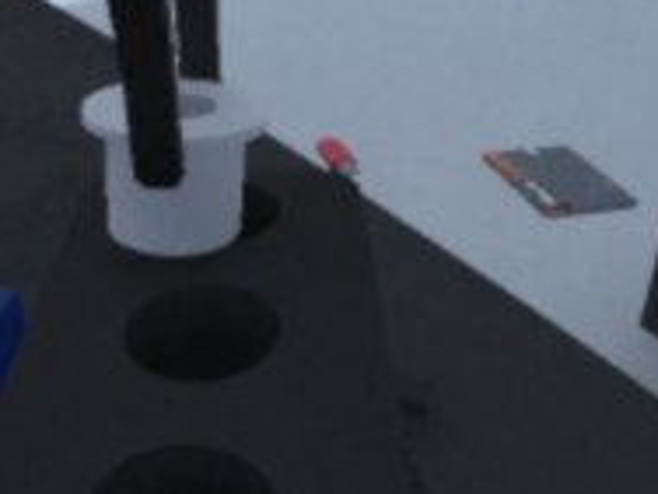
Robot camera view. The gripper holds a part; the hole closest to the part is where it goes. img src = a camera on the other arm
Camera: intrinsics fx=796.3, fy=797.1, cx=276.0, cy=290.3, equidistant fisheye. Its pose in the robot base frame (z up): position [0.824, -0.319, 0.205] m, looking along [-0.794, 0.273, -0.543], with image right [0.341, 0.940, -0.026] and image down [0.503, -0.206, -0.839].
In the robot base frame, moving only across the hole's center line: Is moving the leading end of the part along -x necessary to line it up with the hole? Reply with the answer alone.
Yes

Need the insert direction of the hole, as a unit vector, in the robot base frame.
[-0.05, 0.01, -1.00]

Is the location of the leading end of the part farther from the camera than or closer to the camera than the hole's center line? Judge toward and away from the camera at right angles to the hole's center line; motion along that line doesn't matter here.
Closer

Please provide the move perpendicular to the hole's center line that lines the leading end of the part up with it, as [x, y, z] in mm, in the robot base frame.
[-5.5, 10.1, 0.4]

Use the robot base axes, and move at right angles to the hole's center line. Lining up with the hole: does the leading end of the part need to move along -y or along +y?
+y

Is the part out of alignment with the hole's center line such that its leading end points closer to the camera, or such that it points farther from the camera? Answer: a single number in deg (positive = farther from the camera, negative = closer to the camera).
-4

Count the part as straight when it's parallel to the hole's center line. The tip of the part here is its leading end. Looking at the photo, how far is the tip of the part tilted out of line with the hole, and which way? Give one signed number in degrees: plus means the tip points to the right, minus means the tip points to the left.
-6°
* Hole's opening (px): (217, 210)
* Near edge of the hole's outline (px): (221, 244)
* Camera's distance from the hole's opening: 16.1 cm
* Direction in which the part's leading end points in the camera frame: [-0.07, 0.85, 0.51]
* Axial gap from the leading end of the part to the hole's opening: 2 mm
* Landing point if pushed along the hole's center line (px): (175, 234)
